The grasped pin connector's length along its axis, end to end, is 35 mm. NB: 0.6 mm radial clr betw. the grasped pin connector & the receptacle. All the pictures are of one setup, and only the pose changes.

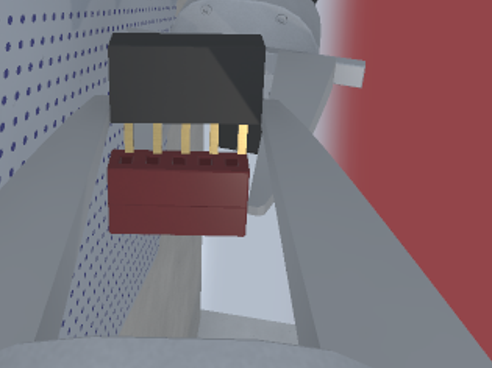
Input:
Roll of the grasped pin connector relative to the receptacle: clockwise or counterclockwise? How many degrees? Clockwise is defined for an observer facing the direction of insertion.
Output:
1° counterclockwise
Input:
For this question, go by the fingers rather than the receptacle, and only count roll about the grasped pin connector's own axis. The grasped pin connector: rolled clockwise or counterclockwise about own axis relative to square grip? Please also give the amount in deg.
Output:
1° counterclockwise
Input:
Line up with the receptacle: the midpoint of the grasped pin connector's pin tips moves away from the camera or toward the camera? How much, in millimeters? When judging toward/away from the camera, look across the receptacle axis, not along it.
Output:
6.7 mm away
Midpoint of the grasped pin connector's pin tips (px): [185, 151]

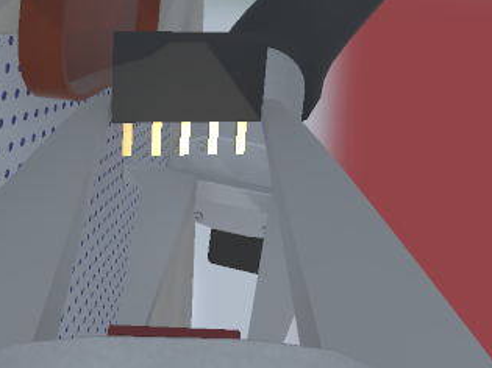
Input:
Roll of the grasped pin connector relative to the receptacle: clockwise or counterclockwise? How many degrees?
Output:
8° counterclockwise
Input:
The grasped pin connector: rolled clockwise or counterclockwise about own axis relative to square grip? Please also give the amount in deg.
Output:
8° counterclockwise
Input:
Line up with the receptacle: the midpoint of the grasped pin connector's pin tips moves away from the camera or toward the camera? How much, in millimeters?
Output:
0.1 mm toward
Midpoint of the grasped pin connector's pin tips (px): [183, 152]

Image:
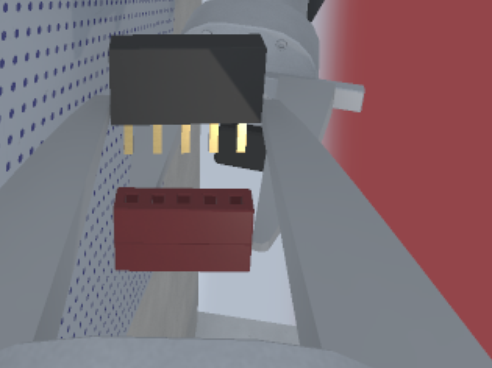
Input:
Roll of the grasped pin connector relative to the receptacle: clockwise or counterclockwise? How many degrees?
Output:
4° counterclockwise
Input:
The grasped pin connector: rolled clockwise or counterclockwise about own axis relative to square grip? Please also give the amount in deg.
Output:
4° counterclockwise
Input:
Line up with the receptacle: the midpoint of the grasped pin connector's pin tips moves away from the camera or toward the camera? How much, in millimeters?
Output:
4.1 mm away
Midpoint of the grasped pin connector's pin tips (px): [185, 150]

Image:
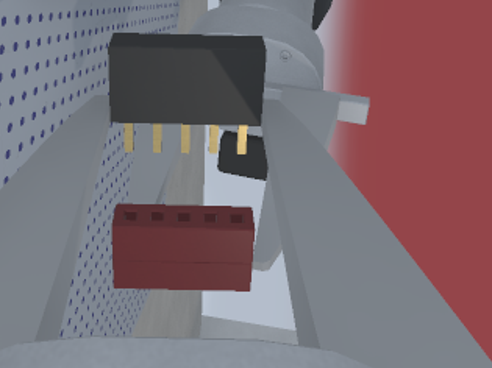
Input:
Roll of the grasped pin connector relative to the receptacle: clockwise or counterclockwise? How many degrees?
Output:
0°
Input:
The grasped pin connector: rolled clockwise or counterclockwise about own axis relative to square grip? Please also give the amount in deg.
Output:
0°
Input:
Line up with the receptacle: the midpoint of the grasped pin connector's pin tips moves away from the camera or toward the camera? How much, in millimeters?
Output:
0.0 mm
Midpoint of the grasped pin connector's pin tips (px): [185, 150]

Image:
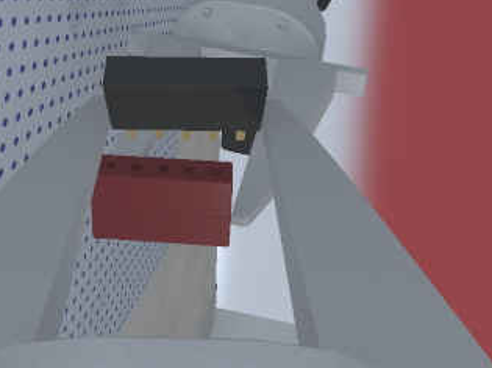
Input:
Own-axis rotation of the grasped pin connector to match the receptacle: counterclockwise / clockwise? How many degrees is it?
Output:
3° clockwise
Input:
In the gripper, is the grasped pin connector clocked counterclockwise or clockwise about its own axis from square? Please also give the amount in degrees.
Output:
0°
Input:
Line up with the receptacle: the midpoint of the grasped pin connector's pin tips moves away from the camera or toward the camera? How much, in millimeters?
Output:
2.4 mm toward
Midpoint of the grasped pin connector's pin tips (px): [186, 135]

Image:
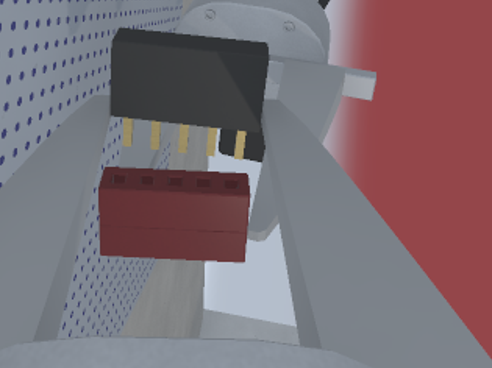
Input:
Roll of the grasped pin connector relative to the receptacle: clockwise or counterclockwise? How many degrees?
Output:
3° clockwise
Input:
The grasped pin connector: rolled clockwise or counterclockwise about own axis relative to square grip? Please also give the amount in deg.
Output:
5° clockwise
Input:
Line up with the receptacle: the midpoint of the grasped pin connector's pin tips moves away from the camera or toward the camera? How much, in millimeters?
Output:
4.4 mm toward
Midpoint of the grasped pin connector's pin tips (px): [182, 150]
